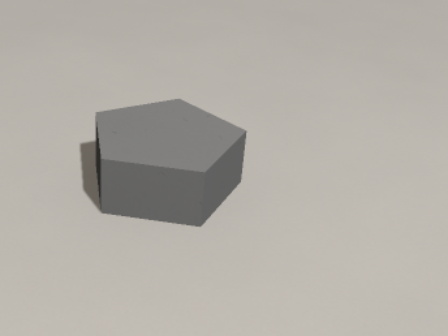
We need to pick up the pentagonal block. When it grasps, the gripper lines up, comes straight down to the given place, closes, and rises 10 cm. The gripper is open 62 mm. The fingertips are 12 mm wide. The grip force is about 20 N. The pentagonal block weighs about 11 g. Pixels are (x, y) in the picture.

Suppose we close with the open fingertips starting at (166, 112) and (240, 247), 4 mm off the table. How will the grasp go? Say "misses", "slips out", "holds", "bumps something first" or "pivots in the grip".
holds
